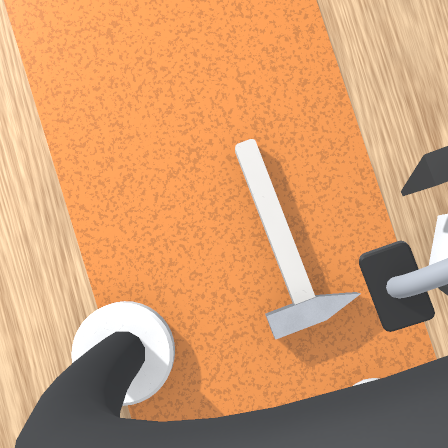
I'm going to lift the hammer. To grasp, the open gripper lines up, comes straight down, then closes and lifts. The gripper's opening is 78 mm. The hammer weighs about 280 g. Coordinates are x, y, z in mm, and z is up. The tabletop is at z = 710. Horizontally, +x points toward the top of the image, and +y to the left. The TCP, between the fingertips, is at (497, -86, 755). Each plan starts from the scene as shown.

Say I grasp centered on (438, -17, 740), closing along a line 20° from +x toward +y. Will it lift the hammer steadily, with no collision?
No.

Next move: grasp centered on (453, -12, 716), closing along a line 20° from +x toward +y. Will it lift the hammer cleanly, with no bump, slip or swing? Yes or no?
Yes

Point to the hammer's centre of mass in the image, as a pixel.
(302, 302)

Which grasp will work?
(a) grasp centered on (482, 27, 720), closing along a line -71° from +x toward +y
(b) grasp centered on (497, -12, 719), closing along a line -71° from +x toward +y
(a)

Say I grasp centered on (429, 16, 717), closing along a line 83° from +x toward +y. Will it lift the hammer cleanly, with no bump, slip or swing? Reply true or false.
true

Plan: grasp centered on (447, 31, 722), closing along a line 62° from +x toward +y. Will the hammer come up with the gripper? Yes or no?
No

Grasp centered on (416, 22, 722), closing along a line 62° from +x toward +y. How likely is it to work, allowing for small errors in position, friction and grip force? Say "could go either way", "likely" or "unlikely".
likely

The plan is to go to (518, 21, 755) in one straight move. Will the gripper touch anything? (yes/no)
no

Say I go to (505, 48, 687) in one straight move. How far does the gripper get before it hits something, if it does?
About 100 mm
